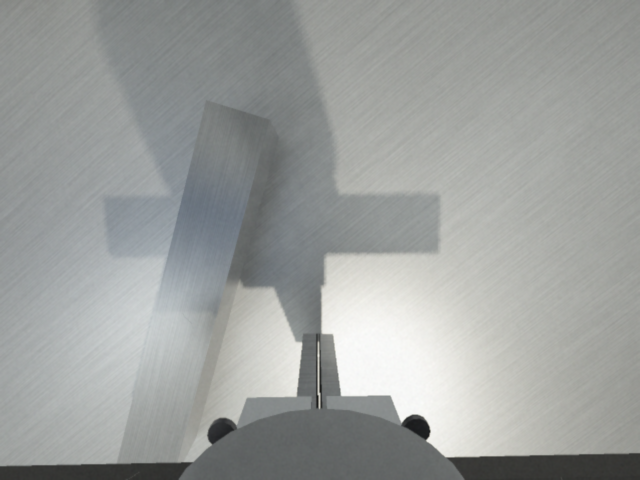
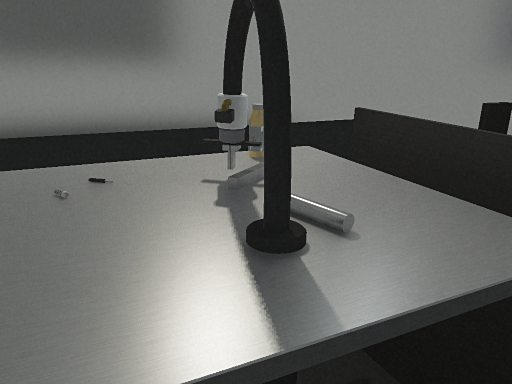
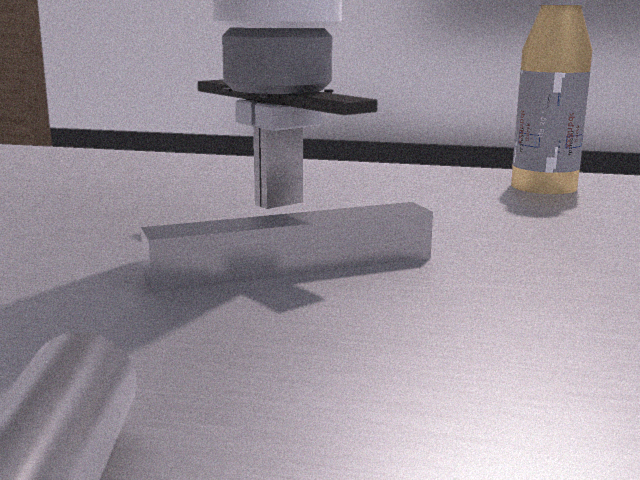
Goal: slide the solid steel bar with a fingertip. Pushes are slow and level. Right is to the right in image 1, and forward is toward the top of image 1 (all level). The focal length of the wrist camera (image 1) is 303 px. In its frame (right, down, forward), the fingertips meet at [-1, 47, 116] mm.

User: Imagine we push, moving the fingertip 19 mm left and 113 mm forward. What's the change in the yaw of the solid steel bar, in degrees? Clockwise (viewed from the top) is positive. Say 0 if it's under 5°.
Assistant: 0

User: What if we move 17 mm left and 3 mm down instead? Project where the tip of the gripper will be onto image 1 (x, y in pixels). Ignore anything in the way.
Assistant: [274, 358]
